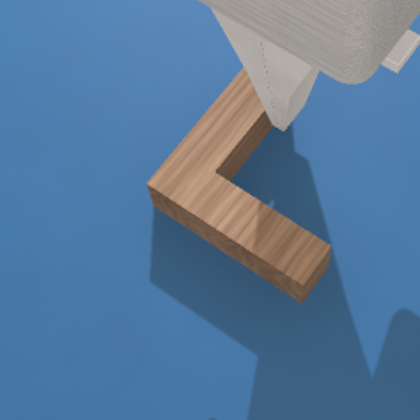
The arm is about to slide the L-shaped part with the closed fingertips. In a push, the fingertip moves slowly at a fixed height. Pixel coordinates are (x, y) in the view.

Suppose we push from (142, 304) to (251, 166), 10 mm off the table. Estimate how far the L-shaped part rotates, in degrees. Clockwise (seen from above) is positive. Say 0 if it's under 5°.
0

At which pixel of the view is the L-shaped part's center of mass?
(237, 182)

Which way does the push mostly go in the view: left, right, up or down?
up
